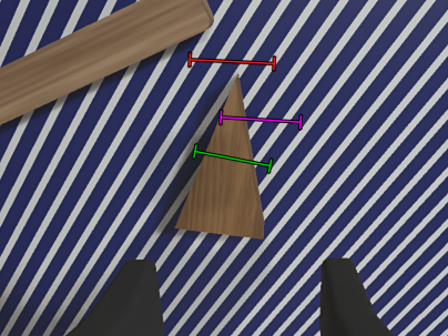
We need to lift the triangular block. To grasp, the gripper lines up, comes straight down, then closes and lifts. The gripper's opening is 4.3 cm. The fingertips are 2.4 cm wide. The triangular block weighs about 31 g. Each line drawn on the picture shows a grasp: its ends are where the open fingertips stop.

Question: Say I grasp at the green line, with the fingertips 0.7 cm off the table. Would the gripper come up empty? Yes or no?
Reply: No
